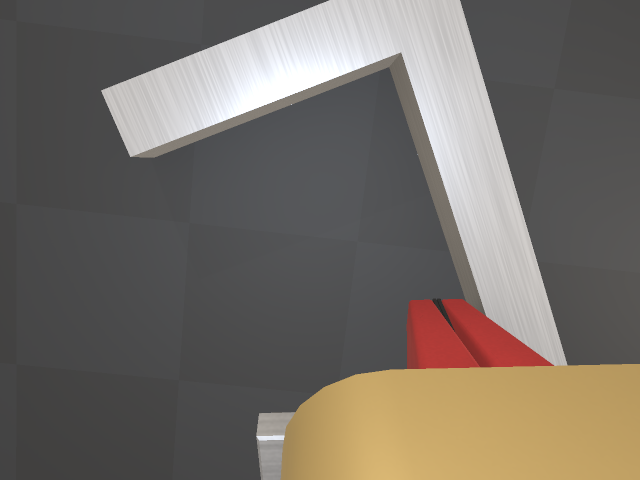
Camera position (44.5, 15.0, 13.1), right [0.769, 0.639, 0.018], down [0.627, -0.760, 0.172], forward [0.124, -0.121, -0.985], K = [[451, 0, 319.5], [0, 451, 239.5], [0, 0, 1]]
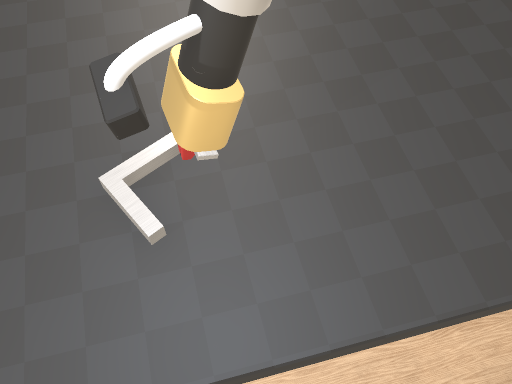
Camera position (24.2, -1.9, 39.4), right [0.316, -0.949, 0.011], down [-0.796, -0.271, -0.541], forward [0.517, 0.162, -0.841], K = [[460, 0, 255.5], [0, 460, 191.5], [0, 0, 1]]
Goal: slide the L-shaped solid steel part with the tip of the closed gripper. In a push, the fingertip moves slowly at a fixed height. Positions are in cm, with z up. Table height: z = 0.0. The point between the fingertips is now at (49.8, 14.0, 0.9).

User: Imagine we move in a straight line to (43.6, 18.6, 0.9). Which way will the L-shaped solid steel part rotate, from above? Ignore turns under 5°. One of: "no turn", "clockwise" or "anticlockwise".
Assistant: no turn
